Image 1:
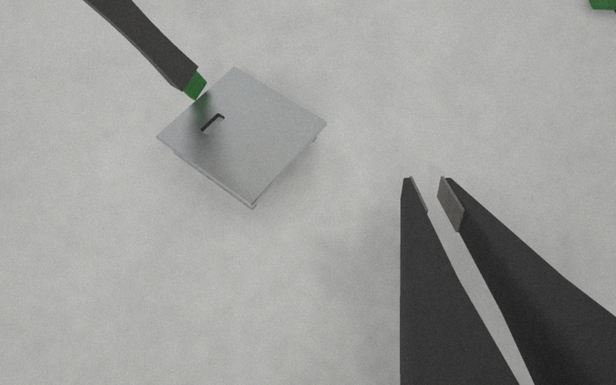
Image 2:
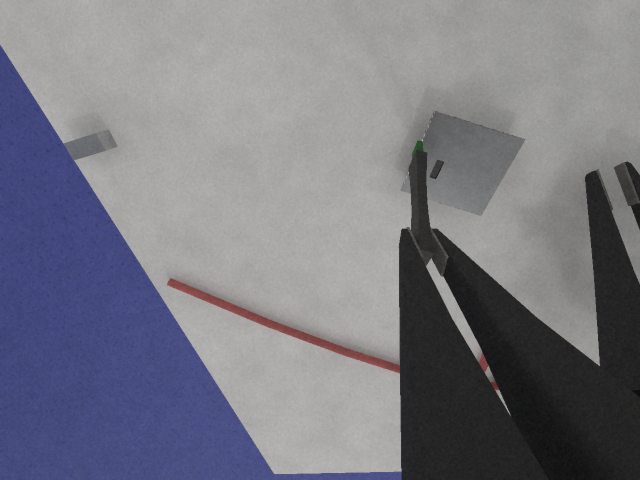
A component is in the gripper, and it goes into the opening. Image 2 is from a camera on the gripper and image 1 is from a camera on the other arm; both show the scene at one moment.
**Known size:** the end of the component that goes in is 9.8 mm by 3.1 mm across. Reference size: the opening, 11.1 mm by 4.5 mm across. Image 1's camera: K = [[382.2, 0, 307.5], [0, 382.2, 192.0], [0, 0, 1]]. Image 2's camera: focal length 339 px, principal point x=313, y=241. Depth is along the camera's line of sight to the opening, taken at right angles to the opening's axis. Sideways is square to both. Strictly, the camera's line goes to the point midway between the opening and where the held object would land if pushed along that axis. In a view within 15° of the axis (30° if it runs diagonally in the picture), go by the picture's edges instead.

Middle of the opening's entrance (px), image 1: x=212, y=123
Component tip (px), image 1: x=198, y=90
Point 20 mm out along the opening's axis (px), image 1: x=200, y=91
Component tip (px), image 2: x=417, y=147
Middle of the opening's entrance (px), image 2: x=436, y=169
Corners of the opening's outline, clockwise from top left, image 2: x=437, y=159, x=444, y=161, x=436, y=179, x=429, y=177
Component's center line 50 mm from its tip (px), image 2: x=419, y=203
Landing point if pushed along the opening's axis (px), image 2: x=416, y=147
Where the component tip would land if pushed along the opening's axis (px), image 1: x=199, y=92

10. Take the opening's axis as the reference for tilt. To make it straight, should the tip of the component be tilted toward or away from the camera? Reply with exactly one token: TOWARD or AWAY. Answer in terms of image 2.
AWAY

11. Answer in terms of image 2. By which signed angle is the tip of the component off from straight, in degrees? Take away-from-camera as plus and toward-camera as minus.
-14°

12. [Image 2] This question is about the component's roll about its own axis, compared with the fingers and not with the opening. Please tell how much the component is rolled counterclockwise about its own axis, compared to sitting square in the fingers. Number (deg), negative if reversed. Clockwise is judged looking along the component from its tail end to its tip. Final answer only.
-8

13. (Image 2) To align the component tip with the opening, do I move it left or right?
Right

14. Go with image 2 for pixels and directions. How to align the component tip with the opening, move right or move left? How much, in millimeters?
Right, 4.0 mm

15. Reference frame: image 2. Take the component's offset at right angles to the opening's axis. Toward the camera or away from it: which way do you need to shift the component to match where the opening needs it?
Away

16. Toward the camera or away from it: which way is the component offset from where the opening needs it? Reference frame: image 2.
Toward
